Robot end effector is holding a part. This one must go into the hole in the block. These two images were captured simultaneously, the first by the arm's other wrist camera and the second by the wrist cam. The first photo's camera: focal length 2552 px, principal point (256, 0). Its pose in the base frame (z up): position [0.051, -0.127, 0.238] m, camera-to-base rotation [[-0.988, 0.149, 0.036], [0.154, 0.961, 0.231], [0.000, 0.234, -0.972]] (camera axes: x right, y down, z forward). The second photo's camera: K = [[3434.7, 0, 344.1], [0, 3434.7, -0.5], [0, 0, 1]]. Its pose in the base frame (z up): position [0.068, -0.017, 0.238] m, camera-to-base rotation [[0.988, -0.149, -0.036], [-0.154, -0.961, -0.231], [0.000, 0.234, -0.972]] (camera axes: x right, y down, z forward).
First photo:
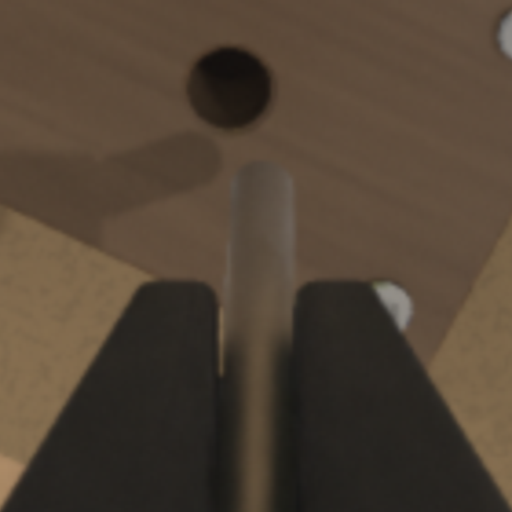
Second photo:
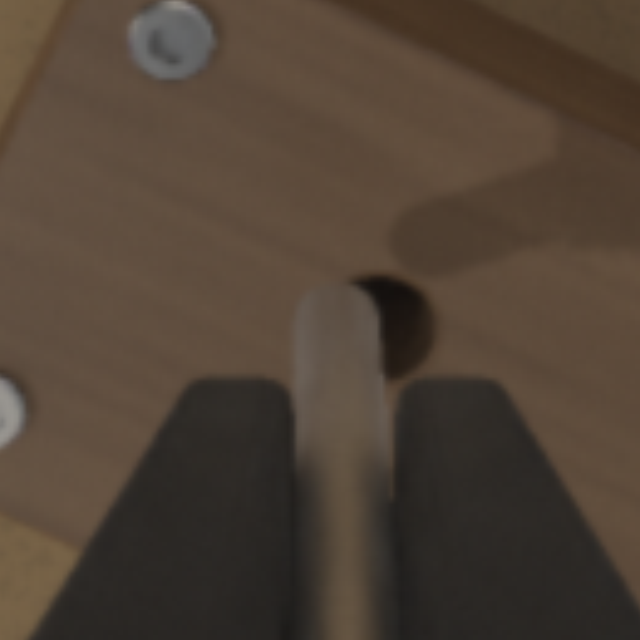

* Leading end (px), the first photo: (262, 189)
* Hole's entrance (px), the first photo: (229, 90)
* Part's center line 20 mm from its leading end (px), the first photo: (259, 309)
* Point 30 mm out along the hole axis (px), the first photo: (224, 222)
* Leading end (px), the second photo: (336, 323)
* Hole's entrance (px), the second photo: (380, 332)
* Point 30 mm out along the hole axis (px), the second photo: (386, 545)
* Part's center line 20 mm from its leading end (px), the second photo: (340, 438)
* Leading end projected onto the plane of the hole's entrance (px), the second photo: (336, 259)
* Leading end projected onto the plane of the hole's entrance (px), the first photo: (261, 145)

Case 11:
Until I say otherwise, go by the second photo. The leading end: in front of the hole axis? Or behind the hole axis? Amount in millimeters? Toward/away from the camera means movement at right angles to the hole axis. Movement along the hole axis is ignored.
In front, 4.2 mm

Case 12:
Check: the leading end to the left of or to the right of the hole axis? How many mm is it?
Left, 2.3 mm

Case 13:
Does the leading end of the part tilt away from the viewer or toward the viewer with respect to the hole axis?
Away
